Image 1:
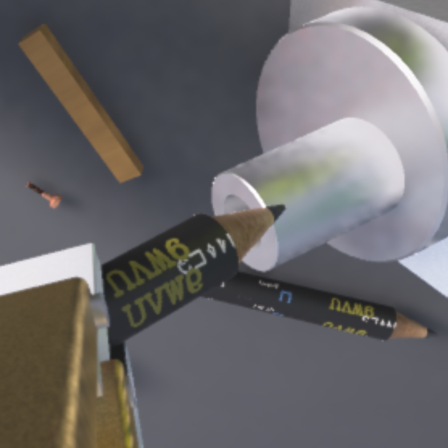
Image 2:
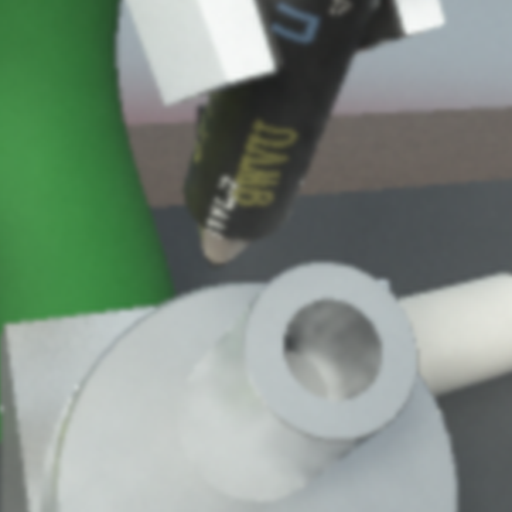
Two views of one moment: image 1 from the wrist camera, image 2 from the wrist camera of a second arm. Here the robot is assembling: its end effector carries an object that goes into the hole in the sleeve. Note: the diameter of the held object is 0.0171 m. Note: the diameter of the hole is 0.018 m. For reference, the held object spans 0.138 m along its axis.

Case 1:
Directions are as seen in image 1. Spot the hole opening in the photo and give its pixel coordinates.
[241, 222]

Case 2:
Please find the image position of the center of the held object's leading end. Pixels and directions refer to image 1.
[283, 207]

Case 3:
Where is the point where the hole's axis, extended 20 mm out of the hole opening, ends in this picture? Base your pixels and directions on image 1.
[182, 250]

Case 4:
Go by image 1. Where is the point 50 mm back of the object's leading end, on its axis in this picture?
[119, 298]

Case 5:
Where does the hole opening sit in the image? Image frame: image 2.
[333, 349]

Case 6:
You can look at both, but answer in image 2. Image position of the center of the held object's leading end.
[214, 265]

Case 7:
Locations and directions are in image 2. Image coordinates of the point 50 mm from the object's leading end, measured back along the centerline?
[274, 92]

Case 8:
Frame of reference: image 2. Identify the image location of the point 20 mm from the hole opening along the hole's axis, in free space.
[376, 309]

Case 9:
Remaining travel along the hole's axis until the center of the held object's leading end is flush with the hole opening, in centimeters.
0.03 cm

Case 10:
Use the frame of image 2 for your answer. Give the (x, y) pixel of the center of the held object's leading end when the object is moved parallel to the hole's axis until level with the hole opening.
[213, 266]

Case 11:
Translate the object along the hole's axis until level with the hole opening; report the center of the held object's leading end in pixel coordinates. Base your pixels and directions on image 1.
[284, 206]

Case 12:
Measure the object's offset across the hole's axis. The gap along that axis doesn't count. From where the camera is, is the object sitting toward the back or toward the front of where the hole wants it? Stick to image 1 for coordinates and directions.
front

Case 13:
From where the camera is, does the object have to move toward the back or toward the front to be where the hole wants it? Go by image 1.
back

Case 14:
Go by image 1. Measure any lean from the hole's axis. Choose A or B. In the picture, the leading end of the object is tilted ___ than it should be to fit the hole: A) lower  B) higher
B

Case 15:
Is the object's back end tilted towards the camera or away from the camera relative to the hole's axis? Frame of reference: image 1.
towards

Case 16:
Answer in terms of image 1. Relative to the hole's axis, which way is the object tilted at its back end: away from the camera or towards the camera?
towards
